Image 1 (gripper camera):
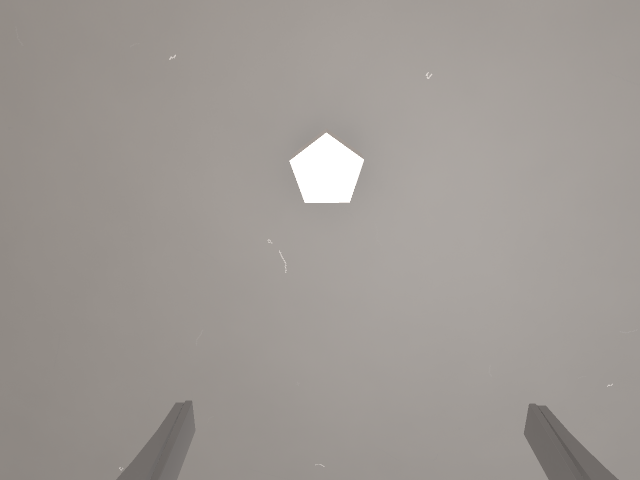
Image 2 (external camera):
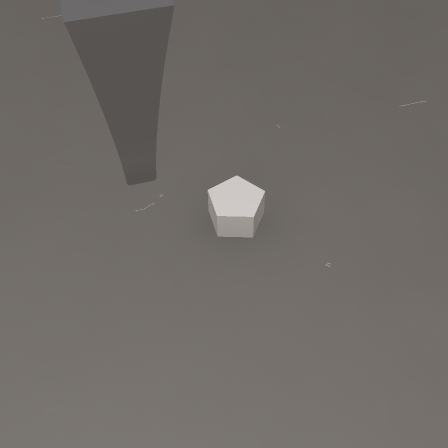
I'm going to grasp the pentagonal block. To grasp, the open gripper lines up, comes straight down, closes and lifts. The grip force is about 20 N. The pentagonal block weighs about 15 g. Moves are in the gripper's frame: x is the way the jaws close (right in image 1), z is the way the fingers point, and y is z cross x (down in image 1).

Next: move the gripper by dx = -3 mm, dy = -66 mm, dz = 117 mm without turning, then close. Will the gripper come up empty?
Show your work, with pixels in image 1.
Open fingertips: (239, 152) and (446, 151)
Their height above the table: 2 mm
Way in: clear.
The fingers overlap it by 17 mm from their tips.
Width at the pads: 35 mm
Once gripped, the pads press on it head-on.
Weight: about 15 g
Center of mass: (326, 168), 7 mm horizontally from the middle of where it's gripped
The pads can hold that.
Answer: No

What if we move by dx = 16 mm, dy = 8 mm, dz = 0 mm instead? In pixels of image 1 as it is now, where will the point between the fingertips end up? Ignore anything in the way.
(407, 438)

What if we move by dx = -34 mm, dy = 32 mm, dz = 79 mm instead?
(279, 359)

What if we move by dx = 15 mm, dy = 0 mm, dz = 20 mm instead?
(396, 378)

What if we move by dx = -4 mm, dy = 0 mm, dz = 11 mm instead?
(346, 393)
